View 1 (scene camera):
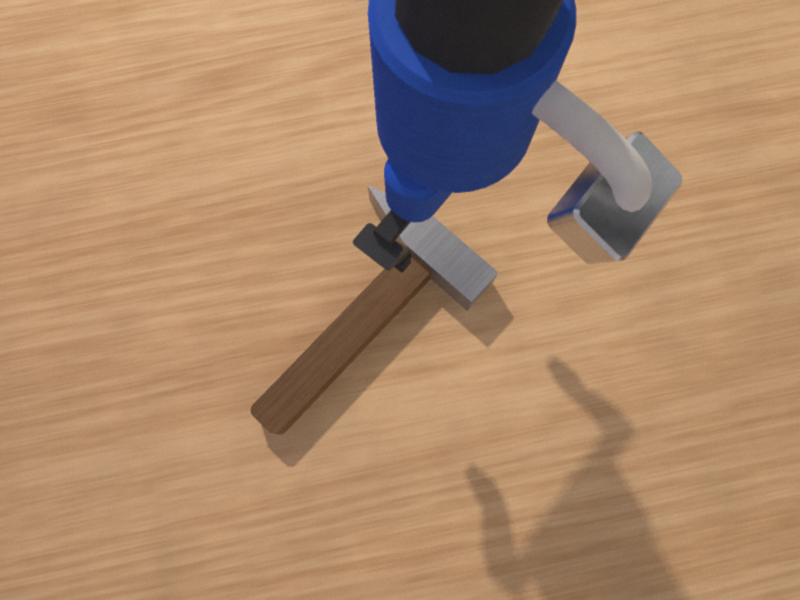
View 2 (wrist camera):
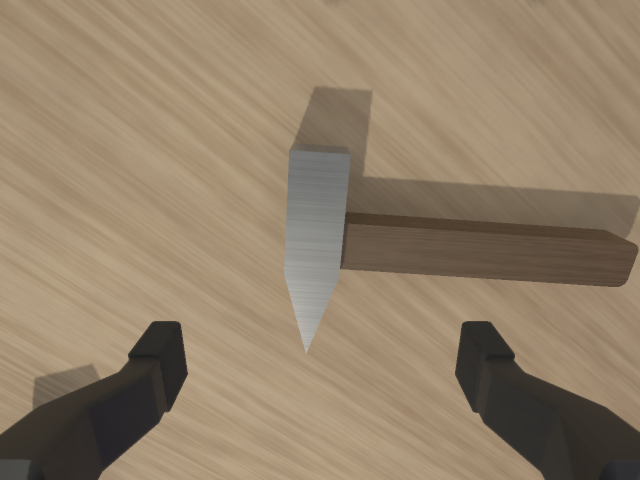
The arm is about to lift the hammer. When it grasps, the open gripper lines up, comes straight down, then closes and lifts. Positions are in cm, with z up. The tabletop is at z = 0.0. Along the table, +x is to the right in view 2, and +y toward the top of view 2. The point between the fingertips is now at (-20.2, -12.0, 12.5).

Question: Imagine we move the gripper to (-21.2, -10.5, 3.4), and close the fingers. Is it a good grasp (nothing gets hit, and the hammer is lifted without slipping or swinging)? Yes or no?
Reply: No

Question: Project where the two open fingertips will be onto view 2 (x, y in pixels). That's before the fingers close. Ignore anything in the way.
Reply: (221, 216) and (384, 216)

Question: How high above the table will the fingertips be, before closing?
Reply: 3.4 cm

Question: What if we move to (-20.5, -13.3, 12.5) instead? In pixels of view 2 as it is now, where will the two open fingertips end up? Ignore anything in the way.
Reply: (181, 383) and (443, 383)

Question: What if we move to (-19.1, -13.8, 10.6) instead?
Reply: (240, 360) and (467, 360)

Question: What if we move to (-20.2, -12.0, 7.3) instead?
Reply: (224, 276) and (418, 276)

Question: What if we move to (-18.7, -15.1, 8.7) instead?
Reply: (258, 356) and (455, 356)
